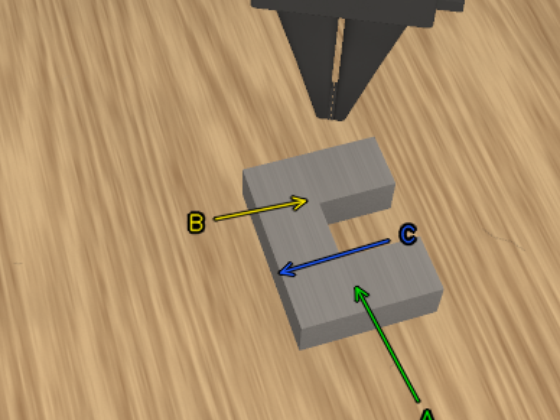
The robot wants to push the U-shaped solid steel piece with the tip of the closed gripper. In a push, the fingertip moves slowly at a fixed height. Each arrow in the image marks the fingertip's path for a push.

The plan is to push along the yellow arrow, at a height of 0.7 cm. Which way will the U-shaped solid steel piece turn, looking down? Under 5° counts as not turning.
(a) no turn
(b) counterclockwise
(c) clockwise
c

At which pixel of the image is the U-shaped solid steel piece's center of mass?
(331, 241)

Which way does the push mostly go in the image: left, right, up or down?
right
